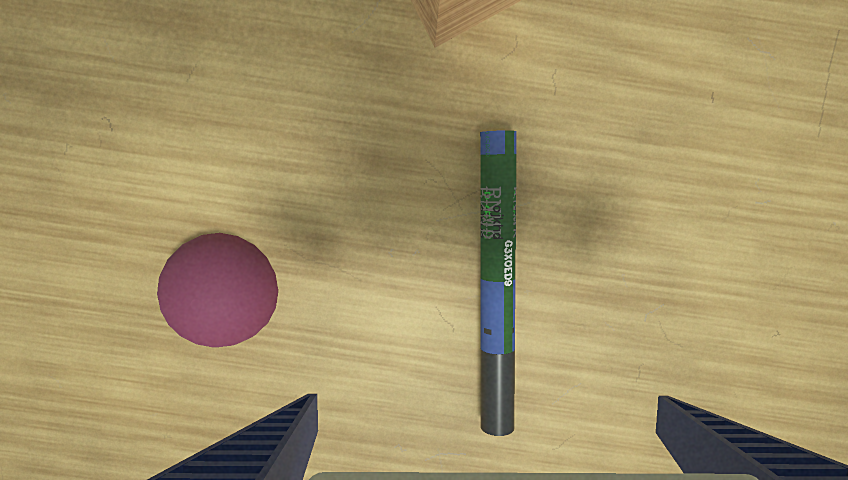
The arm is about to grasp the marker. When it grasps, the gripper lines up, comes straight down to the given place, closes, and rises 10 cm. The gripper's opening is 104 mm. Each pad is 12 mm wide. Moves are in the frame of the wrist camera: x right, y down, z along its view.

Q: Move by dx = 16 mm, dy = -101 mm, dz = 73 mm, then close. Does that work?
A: Yes.

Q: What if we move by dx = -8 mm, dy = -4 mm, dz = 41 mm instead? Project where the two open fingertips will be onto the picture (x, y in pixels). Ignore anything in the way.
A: (320, 367) and (589, 368)

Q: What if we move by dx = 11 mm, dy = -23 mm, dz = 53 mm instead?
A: (372, 313) and (626, 314)

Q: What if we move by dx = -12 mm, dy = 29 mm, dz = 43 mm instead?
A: (308, 451) and (575, 452)
